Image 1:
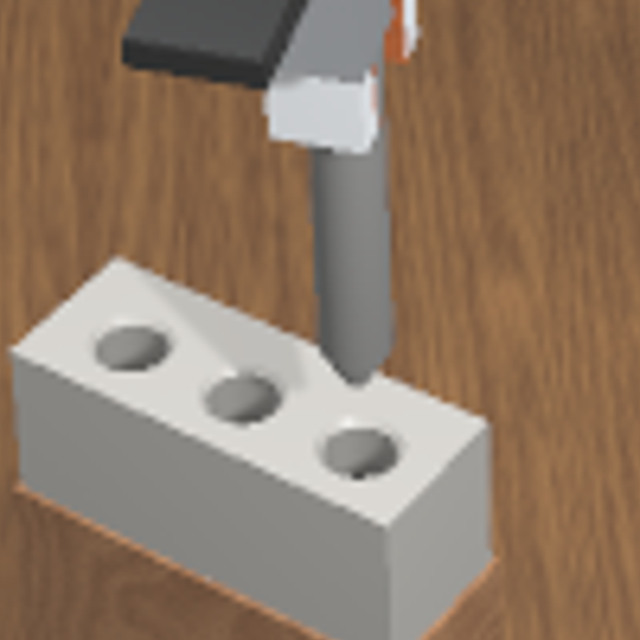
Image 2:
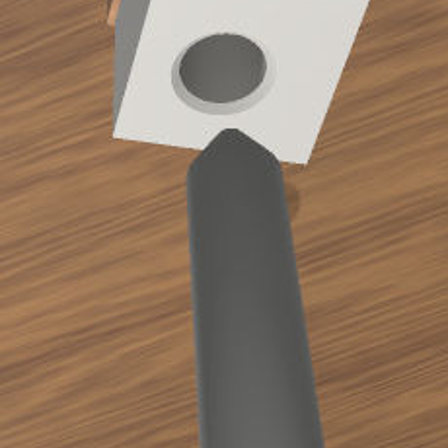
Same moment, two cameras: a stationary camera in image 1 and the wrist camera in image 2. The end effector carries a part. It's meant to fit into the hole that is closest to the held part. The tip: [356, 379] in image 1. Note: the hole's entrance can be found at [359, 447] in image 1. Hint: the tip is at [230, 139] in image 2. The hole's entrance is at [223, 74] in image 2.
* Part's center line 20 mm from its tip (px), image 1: [353, 283]
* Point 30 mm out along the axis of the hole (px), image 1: [353, 305]
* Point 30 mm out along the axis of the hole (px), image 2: [239, 221]
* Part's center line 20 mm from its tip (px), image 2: [241, 248]
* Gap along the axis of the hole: 14.5 mm
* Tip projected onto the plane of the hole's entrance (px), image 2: [223, 74]
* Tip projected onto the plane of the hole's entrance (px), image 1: [359, 447]
